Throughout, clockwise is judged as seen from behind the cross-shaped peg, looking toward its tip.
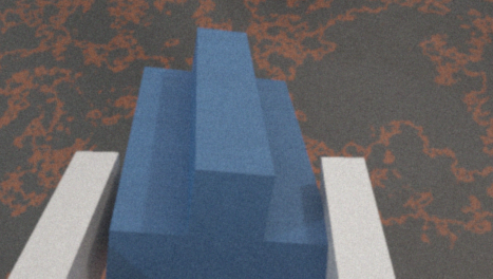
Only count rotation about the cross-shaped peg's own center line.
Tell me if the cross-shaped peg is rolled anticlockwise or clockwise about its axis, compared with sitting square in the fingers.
Clockwise

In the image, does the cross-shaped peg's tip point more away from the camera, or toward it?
Away

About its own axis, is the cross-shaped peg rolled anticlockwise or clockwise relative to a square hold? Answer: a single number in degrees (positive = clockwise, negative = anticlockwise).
7.4
